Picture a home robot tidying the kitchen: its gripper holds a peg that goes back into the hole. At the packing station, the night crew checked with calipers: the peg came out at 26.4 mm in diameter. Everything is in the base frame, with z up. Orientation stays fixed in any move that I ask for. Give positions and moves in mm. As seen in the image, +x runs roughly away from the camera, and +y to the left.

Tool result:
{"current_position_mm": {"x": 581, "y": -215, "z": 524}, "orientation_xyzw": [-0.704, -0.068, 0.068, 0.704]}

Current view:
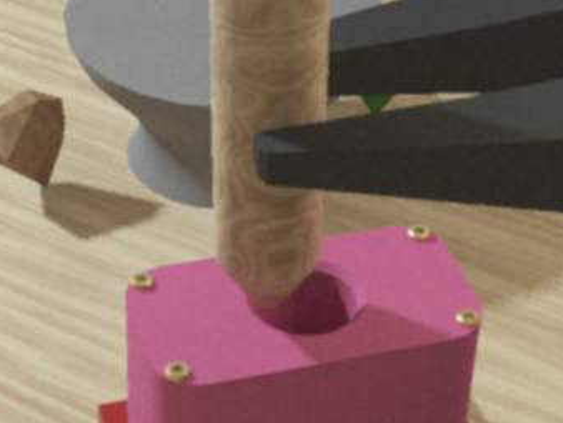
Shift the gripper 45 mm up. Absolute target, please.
{"x": 581, "y": -215, "z": 569}
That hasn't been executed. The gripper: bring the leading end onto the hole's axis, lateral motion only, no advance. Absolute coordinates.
{"x": 583, "y": -225, "z": 524}
